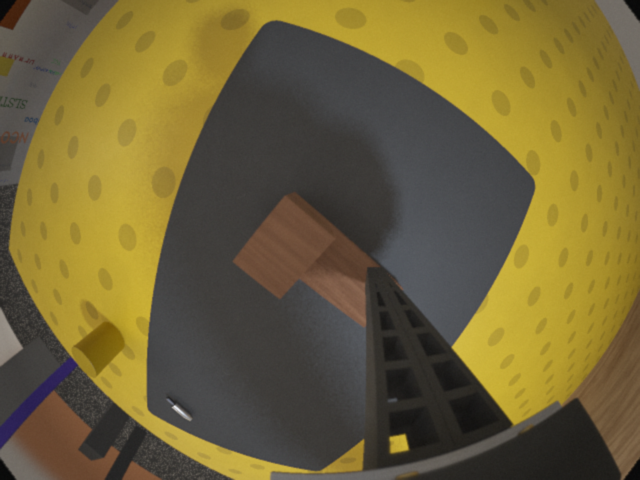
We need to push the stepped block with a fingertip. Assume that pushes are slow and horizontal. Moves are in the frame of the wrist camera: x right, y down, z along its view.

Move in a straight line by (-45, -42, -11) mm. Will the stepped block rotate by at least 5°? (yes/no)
yes
